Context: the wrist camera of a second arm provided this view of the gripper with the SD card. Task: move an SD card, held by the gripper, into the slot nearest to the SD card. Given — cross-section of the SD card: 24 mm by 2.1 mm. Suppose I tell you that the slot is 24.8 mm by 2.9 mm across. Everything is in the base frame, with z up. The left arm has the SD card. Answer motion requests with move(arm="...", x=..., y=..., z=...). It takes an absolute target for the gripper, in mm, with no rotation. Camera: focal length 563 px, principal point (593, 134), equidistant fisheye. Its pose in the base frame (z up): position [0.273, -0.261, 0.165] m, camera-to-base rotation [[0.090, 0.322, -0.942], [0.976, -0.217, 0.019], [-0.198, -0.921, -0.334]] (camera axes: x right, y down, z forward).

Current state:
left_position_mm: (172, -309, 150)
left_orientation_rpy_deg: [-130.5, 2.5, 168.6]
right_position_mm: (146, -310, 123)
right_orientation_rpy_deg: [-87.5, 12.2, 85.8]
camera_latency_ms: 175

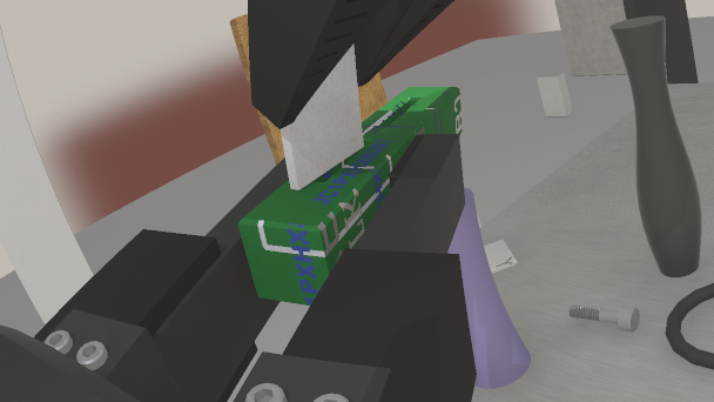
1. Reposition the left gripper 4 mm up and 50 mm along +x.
move(arm="left", x=222, y=-309, z=154)
